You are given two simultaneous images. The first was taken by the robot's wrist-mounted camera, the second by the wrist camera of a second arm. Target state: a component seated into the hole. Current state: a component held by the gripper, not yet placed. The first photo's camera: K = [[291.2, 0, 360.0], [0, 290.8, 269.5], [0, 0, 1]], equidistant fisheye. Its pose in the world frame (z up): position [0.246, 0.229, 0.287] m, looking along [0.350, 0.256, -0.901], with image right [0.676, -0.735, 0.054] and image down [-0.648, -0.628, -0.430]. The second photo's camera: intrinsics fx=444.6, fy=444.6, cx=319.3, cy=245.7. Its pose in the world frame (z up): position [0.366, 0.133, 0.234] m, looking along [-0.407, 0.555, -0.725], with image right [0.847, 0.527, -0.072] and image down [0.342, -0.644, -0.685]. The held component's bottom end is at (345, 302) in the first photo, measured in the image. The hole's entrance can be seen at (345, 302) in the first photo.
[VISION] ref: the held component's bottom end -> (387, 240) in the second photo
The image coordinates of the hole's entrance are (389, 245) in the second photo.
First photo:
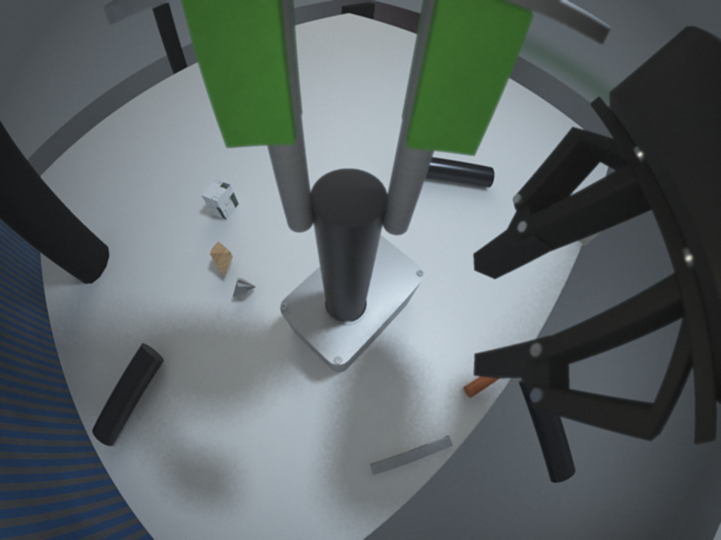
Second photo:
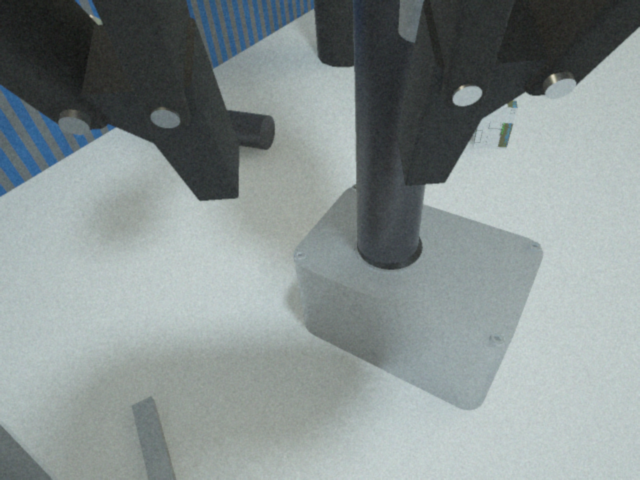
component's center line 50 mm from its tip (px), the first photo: (346, 276)
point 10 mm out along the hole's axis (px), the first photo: (346, 298)
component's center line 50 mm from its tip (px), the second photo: (391, 159)
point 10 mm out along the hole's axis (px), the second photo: (390, 231)
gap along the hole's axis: 4 mm
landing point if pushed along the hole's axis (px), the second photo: (387, 245)
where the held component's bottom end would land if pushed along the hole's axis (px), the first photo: (345, 304)

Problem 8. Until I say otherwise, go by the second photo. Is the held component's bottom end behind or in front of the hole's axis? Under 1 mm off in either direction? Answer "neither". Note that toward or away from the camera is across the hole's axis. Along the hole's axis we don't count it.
neither

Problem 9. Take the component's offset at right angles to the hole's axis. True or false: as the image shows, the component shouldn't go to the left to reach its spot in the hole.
True

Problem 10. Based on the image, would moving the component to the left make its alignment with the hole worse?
Yes
